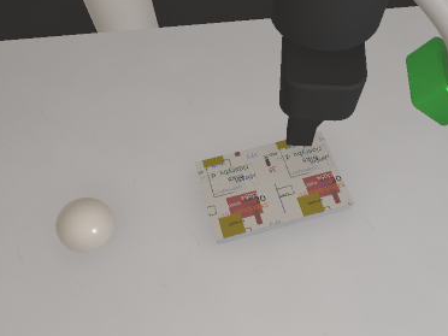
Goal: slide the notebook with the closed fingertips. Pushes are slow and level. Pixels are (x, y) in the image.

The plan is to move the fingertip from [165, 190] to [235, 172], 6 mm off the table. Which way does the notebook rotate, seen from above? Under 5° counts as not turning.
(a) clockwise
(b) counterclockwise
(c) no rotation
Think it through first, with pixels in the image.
In the image, it goes mostly right.
The center of mass is at [271, 184].
The push's line passes above the center of mass.
Pushing right, above the center of mass, turns it clockwise.
Answer: a
